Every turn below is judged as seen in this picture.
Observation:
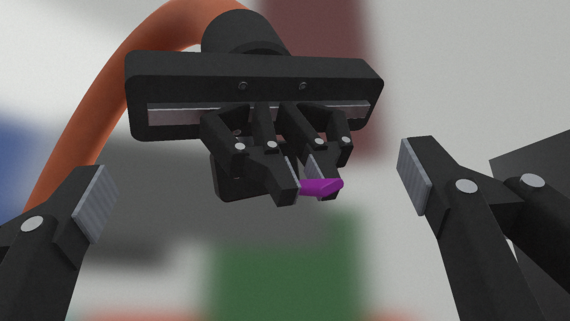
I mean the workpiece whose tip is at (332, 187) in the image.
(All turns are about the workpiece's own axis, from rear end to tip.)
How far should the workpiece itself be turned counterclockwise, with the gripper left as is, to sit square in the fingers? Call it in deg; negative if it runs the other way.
-19
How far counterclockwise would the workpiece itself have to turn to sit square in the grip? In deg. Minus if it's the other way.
-19
